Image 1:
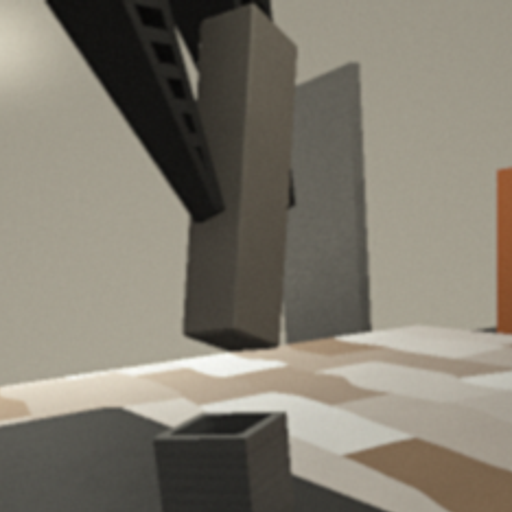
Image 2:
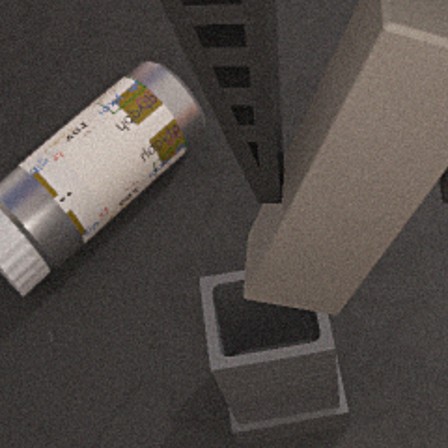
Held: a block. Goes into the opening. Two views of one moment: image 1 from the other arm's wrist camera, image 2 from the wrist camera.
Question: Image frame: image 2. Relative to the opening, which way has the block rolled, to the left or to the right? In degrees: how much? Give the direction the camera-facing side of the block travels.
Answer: 12° left

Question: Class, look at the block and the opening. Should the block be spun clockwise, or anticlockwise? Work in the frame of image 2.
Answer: anticlockwise

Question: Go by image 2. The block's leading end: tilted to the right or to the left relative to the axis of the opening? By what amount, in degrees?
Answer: 21° left

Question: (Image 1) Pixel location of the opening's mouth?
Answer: [222, 424]

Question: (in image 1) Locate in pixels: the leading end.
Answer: [231, 343]

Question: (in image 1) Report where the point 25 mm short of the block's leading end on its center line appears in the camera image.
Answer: [237, 243]

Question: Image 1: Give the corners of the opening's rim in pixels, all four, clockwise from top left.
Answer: [166, 435], [206, 414], [274, 413], [239, 435]

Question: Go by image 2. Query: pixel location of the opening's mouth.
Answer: [264, 312]

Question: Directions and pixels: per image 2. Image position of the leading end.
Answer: [291, 275]

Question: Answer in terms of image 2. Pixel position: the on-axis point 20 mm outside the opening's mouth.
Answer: [254, 273]

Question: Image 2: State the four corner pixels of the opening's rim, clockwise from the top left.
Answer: [210, 285], [307, 268], [322, 340], [220, 358]

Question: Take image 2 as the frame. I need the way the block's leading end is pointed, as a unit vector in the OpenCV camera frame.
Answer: [-0.35, 0.60, 0.72]

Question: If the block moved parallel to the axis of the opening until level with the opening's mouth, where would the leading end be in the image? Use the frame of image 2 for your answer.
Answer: [298, 312]

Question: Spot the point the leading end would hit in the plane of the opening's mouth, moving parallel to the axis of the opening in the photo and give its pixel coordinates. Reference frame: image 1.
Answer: [238, 417]

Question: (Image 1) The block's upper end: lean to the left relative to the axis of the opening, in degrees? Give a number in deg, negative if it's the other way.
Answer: -9

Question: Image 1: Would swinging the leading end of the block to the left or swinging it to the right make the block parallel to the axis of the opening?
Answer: right
